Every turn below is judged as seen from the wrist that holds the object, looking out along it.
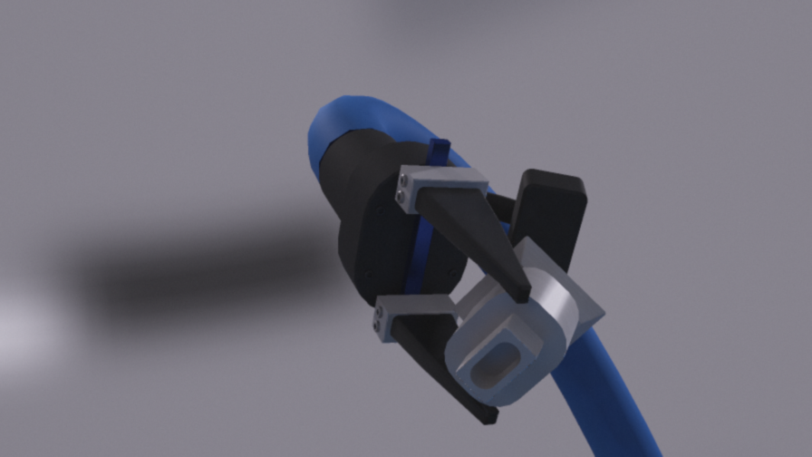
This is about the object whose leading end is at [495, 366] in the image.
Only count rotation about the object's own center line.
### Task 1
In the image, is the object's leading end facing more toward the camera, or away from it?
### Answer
Toward

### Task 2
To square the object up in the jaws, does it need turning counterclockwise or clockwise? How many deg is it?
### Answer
29.2° clockwise
